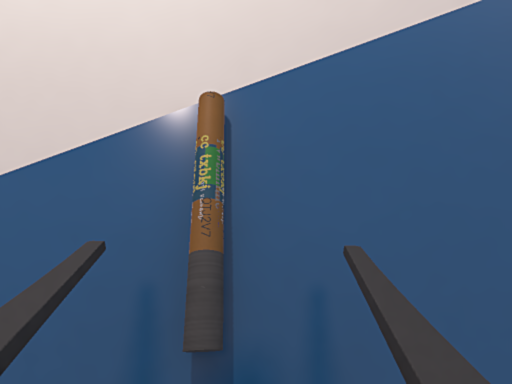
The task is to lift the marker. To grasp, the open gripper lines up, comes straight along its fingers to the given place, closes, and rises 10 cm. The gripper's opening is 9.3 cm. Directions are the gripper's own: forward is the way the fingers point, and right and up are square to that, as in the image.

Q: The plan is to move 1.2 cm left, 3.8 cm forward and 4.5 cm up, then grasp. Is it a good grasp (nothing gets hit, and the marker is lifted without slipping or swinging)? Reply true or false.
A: false

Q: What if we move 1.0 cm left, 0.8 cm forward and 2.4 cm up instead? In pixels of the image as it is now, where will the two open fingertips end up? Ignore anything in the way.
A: [78, 178] and [319, 183]
